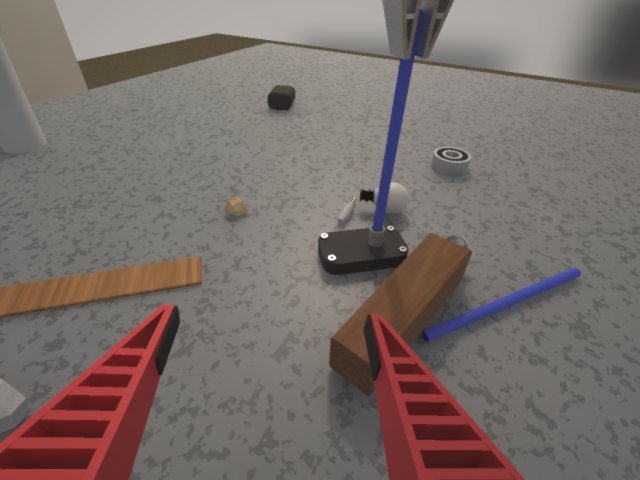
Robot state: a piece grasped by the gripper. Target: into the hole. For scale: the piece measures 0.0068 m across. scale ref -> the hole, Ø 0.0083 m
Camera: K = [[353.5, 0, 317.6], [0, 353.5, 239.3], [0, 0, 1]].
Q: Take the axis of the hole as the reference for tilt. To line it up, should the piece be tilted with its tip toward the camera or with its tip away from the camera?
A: Tilt it 2° with its tip toward the camera.
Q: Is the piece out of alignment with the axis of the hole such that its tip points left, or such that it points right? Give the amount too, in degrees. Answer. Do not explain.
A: 1° left
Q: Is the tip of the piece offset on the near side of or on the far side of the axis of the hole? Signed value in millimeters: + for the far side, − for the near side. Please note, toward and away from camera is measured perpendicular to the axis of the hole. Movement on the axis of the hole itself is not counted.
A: 0
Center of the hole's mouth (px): (377, 228)
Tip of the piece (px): (377, 227)
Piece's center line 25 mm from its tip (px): (382, 198)
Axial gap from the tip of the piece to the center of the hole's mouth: 0 mm
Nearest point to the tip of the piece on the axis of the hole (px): (377, 227)
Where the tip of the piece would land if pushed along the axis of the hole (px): (377, 228)
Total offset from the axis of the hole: 0 mm
